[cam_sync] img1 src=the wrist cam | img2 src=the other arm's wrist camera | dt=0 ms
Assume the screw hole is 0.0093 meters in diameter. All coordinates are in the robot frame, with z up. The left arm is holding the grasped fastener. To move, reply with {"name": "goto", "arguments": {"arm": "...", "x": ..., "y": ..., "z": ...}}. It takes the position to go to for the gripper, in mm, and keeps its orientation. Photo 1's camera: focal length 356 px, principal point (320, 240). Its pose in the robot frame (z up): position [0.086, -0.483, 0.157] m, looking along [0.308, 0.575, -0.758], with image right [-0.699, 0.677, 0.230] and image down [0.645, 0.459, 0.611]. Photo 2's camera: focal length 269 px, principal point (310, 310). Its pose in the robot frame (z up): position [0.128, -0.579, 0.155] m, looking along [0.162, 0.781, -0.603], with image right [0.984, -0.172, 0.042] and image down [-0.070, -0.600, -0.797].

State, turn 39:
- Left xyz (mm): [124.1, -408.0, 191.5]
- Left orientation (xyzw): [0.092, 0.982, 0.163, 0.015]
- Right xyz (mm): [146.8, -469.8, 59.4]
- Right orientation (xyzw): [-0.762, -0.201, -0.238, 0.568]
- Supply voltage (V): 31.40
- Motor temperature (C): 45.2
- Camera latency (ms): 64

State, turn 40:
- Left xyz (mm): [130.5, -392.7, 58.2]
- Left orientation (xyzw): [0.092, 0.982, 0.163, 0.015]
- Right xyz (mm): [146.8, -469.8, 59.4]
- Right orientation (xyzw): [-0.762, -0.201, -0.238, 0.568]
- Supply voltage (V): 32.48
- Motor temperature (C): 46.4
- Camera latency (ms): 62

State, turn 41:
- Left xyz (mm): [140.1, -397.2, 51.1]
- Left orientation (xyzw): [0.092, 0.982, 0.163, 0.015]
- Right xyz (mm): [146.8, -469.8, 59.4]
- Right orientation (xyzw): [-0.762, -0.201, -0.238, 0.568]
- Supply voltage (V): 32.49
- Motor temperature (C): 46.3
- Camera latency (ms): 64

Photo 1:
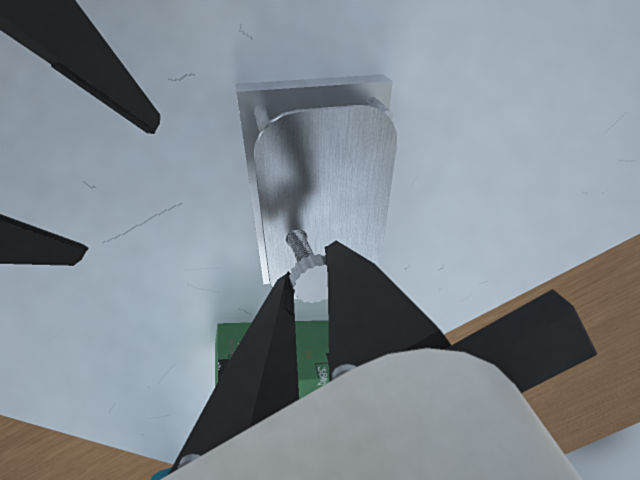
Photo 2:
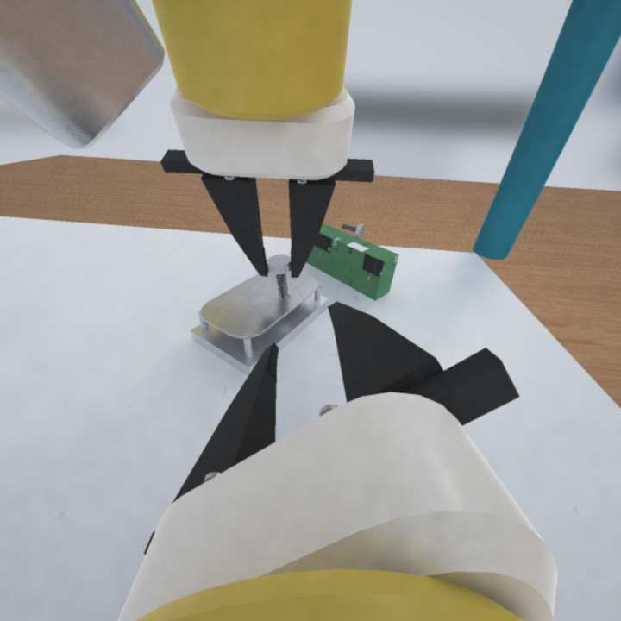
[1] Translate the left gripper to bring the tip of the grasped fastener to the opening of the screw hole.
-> {"name": "goto", "arguments": {"arm": "left", "x": 140.9, "y": -395.8, "z": 50.6}}
